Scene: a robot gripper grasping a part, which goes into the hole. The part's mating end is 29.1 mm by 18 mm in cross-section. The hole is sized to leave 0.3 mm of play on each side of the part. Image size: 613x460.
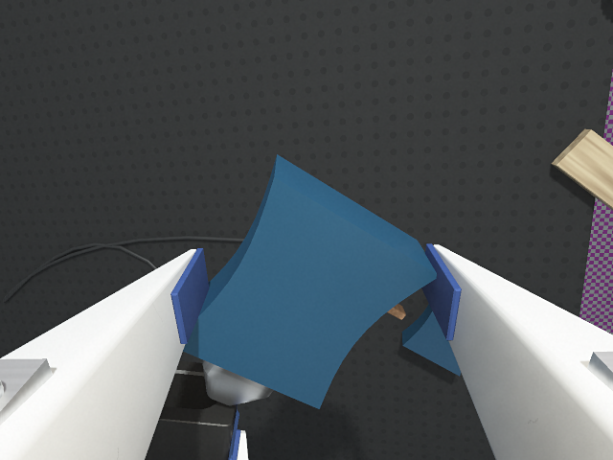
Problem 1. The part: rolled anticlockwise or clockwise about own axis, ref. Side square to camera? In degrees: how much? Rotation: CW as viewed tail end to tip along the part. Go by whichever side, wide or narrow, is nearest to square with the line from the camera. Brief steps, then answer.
Across its tip, its midline runs from x=207, y=388 to x=235, y=399
Square to the camera, that would run from x=209, y=383 to x=234, y=404
So it's rolled about 21° anticlockwise
Answer: 21° anticlockwise

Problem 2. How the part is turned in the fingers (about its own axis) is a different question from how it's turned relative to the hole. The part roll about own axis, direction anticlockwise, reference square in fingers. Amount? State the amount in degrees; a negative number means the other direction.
3

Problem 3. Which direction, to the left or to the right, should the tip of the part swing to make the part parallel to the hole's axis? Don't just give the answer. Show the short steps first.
Tip at x=221, y=394
50 mm back along its center line: x=289, y=303
If it were straight, that would be at x=234, y=279
The difference has a component of 54.7 px to the right
At about 2.89 px/mm, that's 54.7 / 2.89 = 18.9 mm
Its tail end leans asin(18.9 / 50) = 22° that way, so its tip points to the left
Answer: Right

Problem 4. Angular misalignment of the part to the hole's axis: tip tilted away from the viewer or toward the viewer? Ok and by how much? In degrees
9° away

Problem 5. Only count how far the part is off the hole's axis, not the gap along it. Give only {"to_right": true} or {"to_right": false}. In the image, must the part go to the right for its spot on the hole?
{"to_right": false}

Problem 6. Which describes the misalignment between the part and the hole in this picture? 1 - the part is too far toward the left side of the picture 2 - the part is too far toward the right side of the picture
2

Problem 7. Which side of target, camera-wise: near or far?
Near.

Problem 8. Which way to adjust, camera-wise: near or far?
Far.

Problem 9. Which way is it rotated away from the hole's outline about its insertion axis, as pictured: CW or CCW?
CCW

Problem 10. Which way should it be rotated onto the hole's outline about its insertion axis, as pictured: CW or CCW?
CW
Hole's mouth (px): x=183, y=388
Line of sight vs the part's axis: 45°
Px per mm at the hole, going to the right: 2.6
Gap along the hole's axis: 5.5 mm
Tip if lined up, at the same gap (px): x=184, y=377
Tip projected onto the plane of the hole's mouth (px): x=220, y=405
